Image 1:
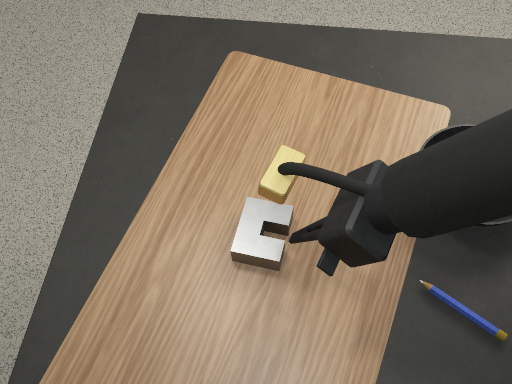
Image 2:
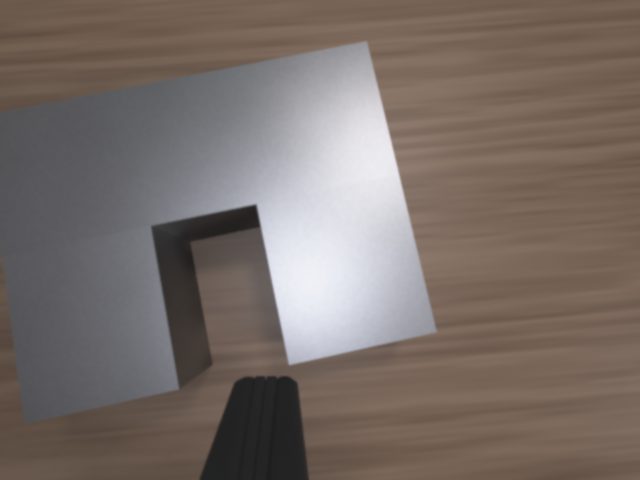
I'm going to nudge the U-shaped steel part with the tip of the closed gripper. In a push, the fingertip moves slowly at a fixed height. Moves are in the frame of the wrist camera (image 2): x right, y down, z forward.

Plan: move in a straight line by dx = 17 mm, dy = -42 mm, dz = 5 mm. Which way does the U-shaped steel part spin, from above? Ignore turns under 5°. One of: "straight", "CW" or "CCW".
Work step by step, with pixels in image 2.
The push goes from (266, 383) to (339, 205).
In image 2, it goes mostly up.
The center of mass is at (218, 221). Projected to the push's height, it's at (222, 224).
The push's line passes right of the center of mass.
Pushing up, right of the center of mass, turns it counterclockwise.
Answer: CCW

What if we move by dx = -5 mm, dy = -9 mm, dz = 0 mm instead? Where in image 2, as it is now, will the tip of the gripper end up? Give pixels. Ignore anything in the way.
(244, 346)

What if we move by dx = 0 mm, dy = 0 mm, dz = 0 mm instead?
(266, 383)
